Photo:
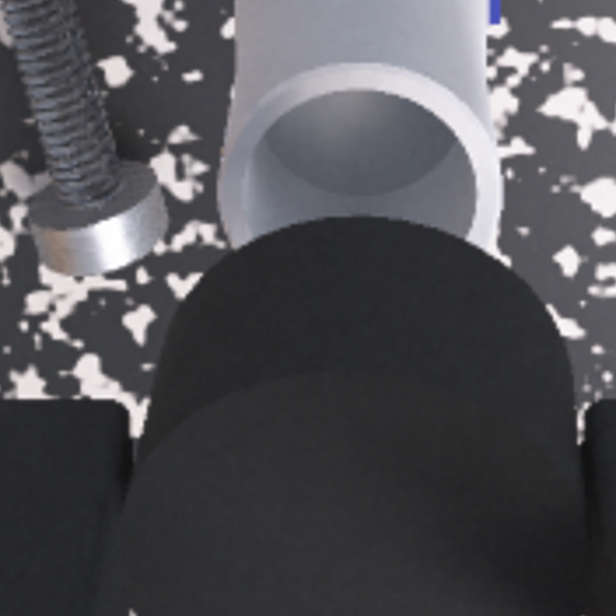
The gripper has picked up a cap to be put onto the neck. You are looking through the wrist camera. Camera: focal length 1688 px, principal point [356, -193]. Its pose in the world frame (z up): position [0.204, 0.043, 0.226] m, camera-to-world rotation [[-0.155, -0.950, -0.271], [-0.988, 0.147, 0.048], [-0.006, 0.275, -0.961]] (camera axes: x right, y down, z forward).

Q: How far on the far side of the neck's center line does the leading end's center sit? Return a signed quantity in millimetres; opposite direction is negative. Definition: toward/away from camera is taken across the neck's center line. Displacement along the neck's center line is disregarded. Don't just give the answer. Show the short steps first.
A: Leading end at [365, 389], neck at [359, 196]
Gap along the axis ≈ 17.5 mm
Pushed straight on, it lands at [365, 250]
Its miss has a component of 54.3 px further from the camera
Scale that way ≈ 11.69 px/mm
Offset = 54.3 / 11.69 = 4.6 mm
Answer: +4.6
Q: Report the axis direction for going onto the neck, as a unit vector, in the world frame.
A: [0.00, 0.00, -1.00]
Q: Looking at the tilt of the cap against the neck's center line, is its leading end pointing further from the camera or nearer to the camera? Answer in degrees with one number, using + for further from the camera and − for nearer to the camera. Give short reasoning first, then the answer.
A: If it were straight, the cap would be seen about 35° from end-on
It's seen about 40° from end-on
Its tail end leans 40 - 35 = 5° further from the camera, so its leading end points nearer to the camera
Answer: -5
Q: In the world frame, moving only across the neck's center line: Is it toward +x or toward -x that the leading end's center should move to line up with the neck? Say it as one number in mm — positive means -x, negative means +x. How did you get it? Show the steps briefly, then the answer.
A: Move to the right ≈ -0.4 mm, along [-0.16, -0.99, 0.00]
Move further from the camera ≈ -4.6 mm, along [-0.99, 0.16, 0.00]
x: -0.4 × -0.16 + -4.6 × -0.99 = 4.6 mm
Answer: -4.6
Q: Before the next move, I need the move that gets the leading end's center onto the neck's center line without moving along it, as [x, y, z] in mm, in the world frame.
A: [4.7, -0.3, 0.0]
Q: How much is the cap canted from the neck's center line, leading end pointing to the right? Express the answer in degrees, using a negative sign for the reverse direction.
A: +3
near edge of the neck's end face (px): [360, 70]
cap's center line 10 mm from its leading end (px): [357, 499]
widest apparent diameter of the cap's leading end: 414 px
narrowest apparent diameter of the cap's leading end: 335 px
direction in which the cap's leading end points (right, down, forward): [0.05, -0.36, 0.93]
